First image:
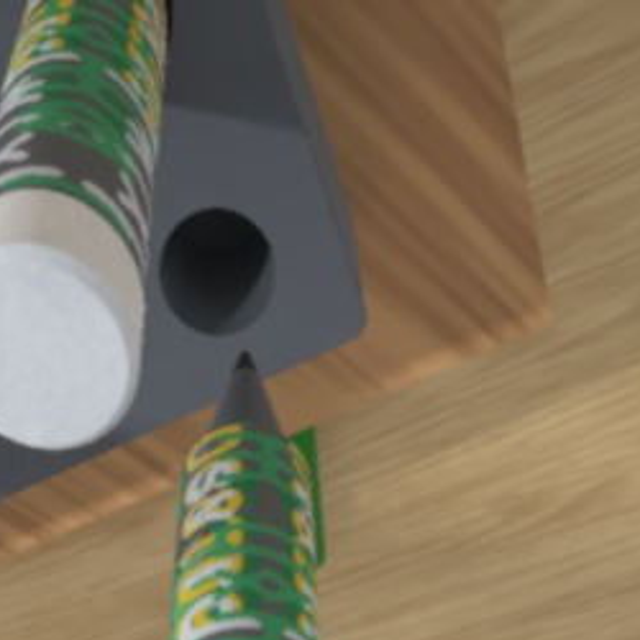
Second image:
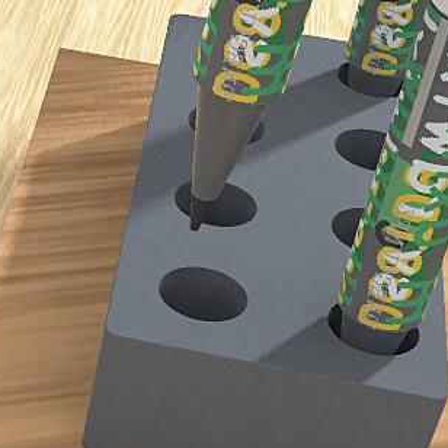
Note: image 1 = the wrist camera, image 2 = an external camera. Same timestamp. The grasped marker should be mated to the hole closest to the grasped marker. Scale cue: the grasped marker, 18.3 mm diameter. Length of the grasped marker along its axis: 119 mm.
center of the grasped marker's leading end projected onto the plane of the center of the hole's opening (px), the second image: (178, 295)
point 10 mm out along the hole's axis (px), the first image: (217, 306)
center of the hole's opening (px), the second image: (203, 293)
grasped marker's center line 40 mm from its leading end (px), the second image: (242, 65)
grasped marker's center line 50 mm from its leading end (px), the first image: (244, 544)
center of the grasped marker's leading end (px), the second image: (194, 228)
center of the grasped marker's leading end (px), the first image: (244, 356)
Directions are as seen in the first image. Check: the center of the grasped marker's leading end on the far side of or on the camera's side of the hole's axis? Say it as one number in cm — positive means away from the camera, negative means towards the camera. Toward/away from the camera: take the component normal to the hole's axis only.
0.37
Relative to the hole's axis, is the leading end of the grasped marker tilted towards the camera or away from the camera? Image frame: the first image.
away
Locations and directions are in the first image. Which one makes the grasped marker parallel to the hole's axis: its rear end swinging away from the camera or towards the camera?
away
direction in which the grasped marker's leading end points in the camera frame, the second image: [-0.10, 0.75, 0.65]
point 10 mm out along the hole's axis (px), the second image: (211, 257)
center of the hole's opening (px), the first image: (217, 275)
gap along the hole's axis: 1.81 cm
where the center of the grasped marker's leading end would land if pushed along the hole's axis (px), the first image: (243, 298)
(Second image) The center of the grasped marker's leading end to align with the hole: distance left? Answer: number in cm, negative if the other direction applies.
-0.50
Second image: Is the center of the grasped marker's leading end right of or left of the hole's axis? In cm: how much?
left, 0.50 cm
